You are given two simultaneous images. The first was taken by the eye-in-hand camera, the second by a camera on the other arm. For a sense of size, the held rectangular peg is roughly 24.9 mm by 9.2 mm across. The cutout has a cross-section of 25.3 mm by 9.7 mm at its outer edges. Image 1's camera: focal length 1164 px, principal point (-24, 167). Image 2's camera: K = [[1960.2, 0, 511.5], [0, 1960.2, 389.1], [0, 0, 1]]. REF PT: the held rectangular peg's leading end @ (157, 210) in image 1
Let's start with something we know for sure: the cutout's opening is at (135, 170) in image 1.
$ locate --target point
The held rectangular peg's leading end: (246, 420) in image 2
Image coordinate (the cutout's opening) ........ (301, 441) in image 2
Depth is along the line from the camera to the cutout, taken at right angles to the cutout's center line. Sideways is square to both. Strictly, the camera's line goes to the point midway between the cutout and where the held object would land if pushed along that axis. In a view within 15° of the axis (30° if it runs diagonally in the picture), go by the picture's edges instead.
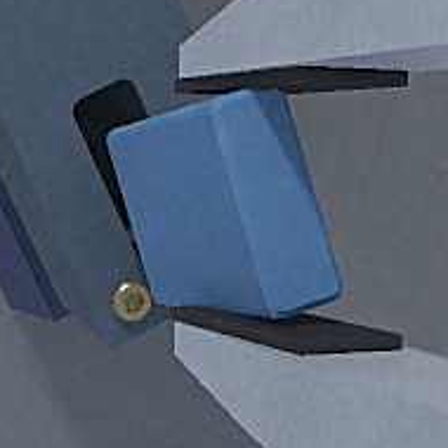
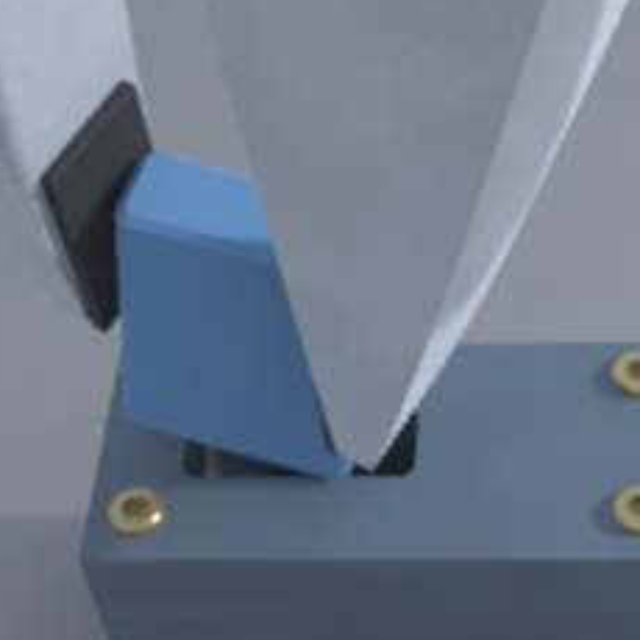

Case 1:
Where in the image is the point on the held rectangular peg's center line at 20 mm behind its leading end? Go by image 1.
(218, 204)
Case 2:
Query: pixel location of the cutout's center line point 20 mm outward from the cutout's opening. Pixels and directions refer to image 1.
(190, 194)
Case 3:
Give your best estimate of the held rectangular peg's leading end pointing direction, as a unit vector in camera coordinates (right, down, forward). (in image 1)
[-0.21, 0.07, 0.97]
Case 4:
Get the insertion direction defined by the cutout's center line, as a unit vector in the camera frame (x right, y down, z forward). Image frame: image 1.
[-0.20, -0.14, 0.97]
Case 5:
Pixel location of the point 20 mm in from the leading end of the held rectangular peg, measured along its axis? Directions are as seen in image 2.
(252, 314)
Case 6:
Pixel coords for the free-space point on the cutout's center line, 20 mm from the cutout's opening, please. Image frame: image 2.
(276, 320)
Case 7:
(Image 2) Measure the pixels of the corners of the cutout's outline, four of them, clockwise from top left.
(191, 407), (420, 406), (415, 477), (179, 478)
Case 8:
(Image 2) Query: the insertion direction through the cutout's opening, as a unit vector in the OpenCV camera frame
[0.04, 0.63, 0.77]
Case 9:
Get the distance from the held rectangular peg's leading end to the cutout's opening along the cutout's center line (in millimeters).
3
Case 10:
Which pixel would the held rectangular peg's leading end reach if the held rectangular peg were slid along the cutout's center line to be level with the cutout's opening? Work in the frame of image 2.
(251, 440)
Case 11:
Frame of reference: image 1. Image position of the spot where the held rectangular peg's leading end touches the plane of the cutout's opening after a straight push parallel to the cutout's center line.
(149, 206)
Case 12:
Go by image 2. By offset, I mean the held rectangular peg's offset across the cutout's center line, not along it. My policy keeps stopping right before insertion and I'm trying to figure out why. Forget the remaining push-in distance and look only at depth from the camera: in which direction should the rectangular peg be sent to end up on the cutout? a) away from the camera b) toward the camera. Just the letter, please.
b
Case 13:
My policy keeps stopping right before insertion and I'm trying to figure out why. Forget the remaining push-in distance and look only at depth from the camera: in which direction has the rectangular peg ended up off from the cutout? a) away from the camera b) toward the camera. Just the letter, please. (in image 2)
a
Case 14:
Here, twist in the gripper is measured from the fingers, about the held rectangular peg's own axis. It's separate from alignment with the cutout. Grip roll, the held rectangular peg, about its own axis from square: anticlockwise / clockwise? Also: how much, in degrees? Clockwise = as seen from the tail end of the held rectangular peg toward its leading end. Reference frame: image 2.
17° anticlockwise
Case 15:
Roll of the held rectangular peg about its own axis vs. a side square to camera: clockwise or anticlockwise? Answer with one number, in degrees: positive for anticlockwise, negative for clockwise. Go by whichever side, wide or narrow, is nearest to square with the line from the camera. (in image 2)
-15
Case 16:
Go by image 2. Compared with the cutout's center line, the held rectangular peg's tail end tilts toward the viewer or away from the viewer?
toward
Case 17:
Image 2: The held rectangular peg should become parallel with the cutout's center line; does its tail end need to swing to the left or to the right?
left
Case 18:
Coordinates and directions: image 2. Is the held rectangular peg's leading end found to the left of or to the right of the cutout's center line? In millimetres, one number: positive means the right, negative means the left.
-5
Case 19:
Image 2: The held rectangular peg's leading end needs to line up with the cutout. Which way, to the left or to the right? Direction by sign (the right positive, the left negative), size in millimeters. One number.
5
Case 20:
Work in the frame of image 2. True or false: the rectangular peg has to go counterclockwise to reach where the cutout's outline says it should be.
True.
